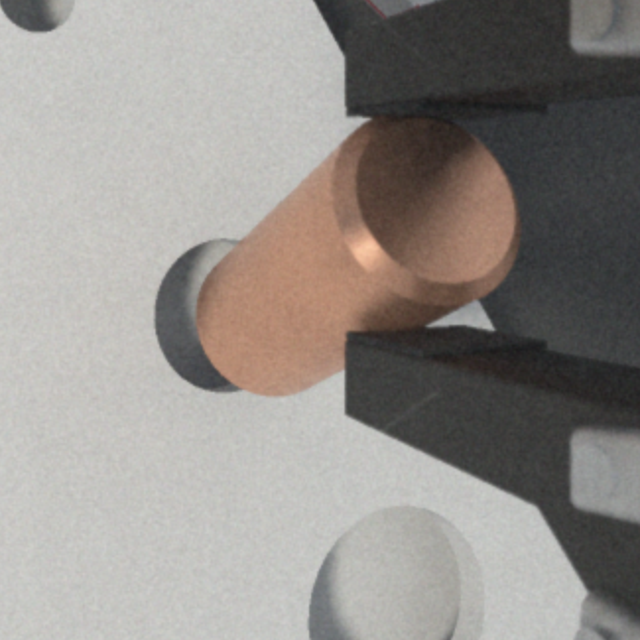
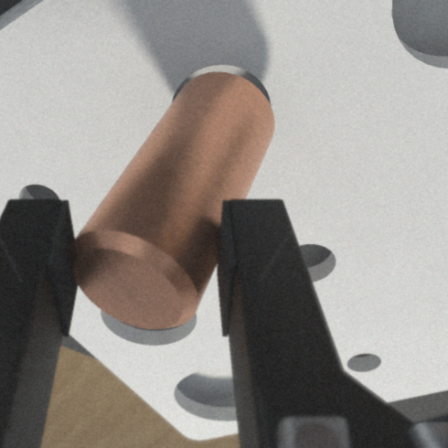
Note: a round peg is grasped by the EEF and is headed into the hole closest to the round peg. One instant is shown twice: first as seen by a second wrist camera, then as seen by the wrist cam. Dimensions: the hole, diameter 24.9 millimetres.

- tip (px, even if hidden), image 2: (226, 115)
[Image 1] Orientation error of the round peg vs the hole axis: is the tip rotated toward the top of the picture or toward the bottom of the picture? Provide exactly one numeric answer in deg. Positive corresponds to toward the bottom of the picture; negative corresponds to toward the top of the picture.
16.7
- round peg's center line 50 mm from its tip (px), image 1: (414, 214)
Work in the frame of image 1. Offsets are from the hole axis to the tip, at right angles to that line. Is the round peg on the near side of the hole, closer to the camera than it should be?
No
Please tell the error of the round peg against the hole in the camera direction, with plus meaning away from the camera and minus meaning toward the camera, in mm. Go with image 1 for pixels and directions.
+3.5 mm
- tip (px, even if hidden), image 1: (264, 323)
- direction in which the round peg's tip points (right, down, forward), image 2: [0.37, -0.69, 0.62]
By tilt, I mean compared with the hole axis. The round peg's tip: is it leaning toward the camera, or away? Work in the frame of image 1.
away
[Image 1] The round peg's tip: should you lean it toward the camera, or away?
toward
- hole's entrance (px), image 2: (220, 113)
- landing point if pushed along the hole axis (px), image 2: (226, 101)
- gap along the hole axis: 7.1 mm
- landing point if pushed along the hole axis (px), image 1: (245, 321)
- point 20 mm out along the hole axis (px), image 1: (282, 320)
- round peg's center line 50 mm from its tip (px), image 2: (139, 268)
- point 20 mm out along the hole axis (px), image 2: (220, 158)
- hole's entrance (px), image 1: (225, 315)
